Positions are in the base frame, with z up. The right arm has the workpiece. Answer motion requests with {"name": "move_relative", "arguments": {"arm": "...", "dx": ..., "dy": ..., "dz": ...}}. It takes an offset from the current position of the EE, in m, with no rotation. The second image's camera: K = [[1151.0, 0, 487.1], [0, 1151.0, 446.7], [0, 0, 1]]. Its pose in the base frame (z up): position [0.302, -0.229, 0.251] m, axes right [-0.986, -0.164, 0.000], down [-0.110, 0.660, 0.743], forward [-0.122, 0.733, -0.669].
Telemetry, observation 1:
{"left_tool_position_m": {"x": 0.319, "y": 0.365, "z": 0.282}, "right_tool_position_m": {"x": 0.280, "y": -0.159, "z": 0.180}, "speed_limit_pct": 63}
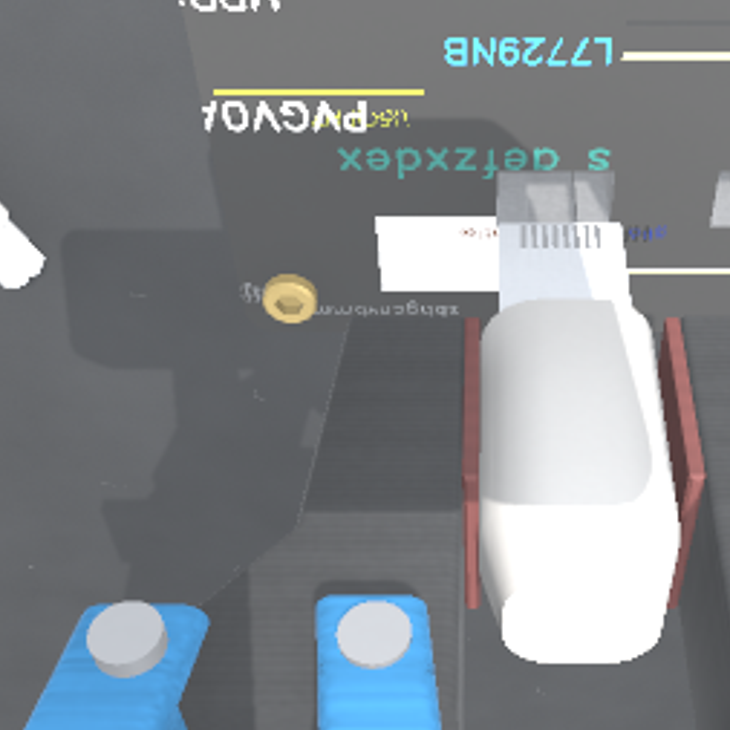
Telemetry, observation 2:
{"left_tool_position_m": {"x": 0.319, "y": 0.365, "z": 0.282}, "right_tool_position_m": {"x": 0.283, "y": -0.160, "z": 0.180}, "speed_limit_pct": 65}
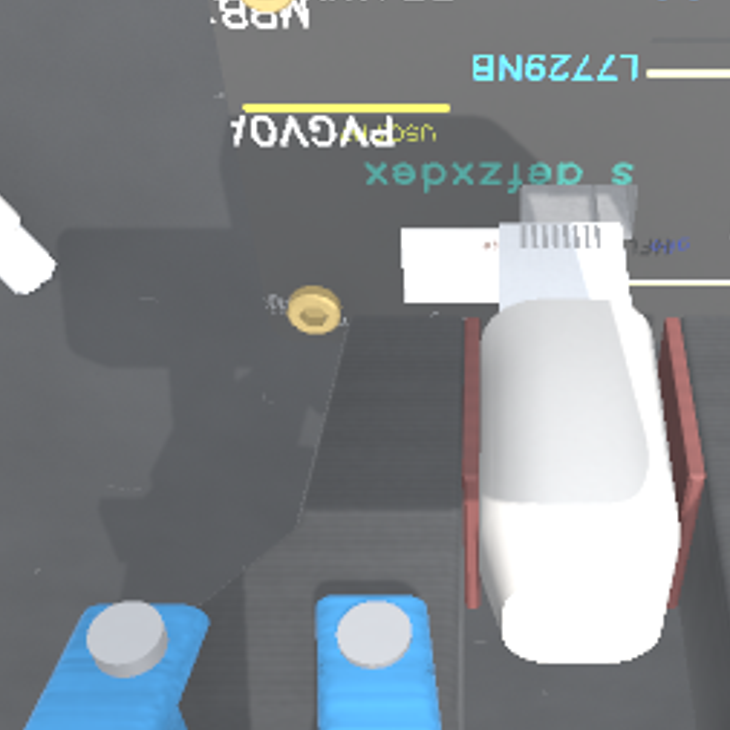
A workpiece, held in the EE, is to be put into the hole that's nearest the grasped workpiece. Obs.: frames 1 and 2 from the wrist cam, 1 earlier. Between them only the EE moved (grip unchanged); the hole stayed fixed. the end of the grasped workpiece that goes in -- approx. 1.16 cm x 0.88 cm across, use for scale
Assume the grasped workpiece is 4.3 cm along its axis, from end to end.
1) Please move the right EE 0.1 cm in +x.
{"name": "move_relative", "arguments": {"arm": "right", "dx": 0.001, "dy": 0.000, "dz": 0.000}}
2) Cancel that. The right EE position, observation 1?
{"x": 0.280, "y": -0.159, "z": 0.180}
